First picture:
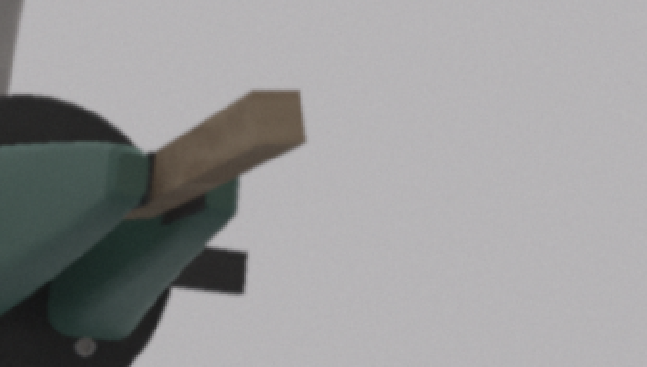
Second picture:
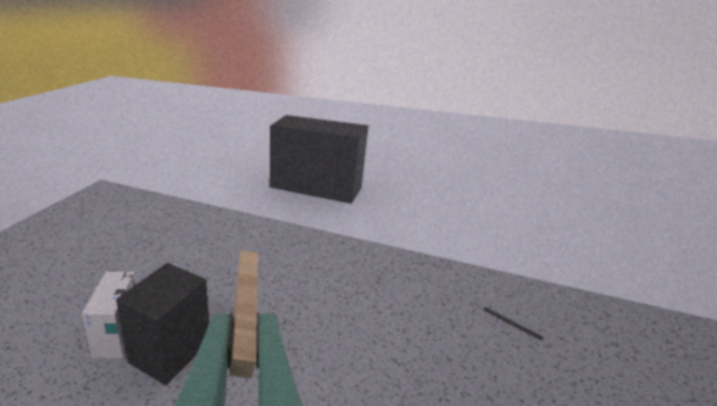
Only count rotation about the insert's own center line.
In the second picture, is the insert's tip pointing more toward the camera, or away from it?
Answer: Away

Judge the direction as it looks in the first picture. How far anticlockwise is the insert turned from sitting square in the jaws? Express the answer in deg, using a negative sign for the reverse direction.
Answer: 11

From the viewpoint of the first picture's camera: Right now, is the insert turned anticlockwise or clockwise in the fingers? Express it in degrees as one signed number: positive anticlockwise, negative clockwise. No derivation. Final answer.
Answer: 11
